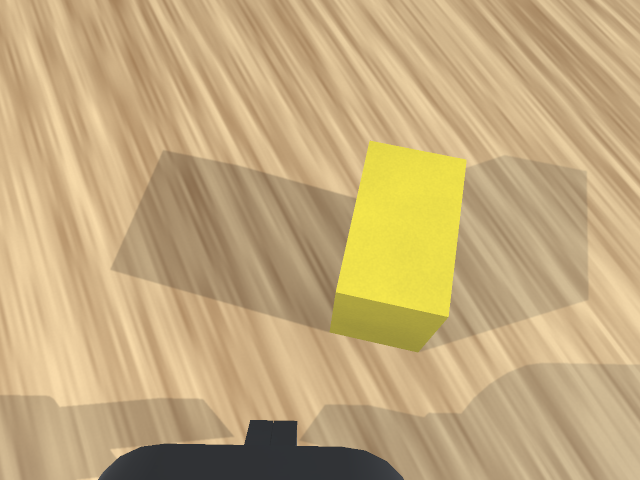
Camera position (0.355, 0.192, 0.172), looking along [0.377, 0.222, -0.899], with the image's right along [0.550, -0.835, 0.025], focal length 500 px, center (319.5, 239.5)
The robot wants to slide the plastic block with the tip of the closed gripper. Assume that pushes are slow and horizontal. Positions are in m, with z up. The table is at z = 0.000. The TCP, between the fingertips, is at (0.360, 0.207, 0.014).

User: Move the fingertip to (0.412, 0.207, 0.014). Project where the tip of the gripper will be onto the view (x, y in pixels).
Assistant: (364, 300)

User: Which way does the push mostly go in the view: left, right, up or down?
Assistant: up

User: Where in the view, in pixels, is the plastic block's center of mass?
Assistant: (394, 250)

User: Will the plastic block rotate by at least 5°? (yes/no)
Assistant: no

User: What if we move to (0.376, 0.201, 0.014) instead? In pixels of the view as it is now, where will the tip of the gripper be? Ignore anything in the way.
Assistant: (321, 404)
